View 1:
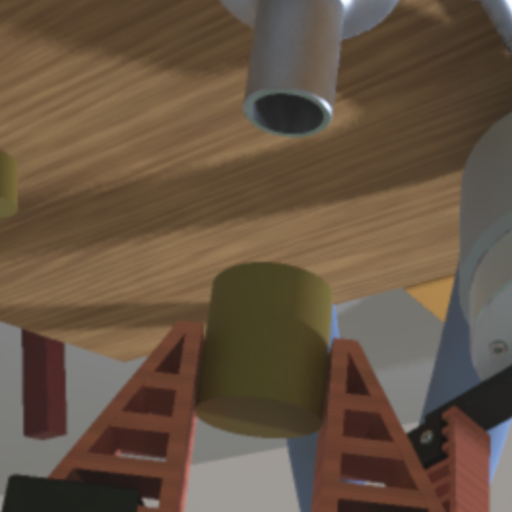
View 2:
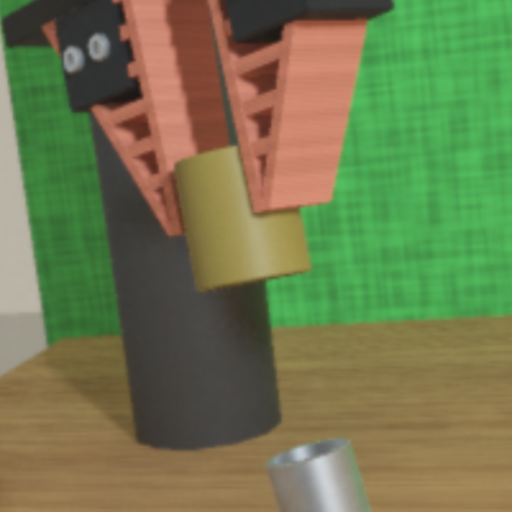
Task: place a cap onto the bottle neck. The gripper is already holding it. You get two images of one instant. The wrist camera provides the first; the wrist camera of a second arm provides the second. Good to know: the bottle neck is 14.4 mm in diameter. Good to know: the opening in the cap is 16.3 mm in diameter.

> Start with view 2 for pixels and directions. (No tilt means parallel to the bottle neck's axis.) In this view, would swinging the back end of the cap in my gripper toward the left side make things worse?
No

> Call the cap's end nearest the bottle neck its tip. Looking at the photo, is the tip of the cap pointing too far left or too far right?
It's pointing too far left.

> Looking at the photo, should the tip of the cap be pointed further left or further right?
It should be pointed further right.

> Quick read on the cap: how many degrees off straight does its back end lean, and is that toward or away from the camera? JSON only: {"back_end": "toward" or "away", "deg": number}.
{"back_end": "away", "deg": 4.4}

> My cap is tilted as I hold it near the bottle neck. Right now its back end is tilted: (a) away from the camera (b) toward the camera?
a

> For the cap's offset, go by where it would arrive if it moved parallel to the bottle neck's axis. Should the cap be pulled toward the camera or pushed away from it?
pushed

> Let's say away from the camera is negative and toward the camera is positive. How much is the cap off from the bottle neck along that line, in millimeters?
+2.0 mm

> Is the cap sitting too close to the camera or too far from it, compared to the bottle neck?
Too close
